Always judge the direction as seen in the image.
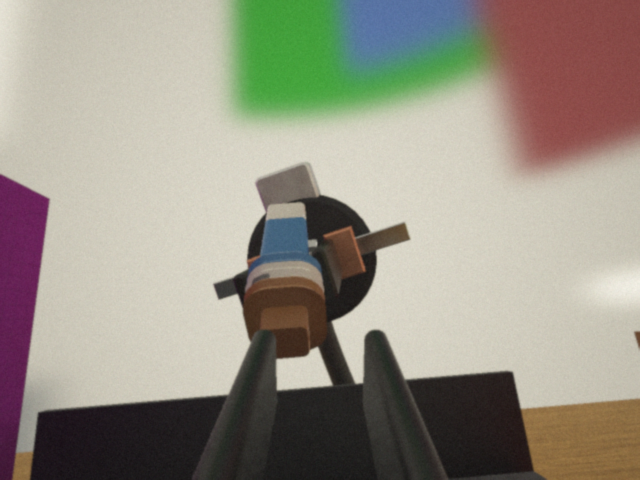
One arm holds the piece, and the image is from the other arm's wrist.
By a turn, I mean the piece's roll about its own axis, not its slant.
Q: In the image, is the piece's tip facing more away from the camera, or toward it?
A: Toward
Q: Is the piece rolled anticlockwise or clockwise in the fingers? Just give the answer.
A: Clockwise
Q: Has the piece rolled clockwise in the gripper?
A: Yes
